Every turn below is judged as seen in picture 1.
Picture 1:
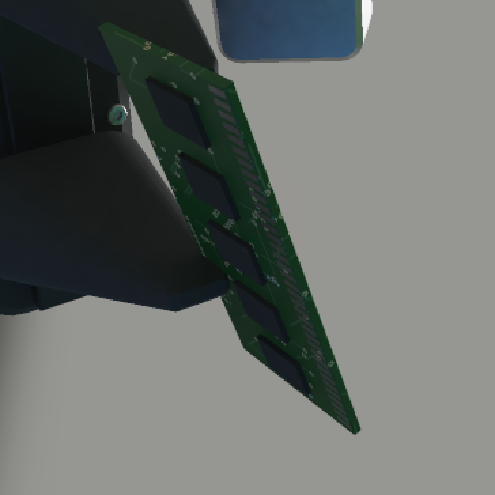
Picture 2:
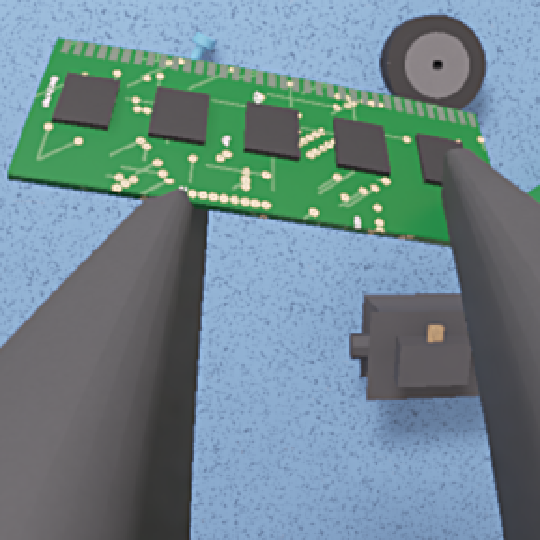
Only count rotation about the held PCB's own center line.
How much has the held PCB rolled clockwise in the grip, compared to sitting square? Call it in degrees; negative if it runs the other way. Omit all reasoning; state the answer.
-18
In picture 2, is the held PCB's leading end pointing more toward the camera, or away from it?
away
